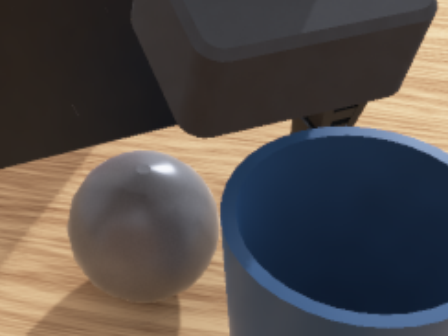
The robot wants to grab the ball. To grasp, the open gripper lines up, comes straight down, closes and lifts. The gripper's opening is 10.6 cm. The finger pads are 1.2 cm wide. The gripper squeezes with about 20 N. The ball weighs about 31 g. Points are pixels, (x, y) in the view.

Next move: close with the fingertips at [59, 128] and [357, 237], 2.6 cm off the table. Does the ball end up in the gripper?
No
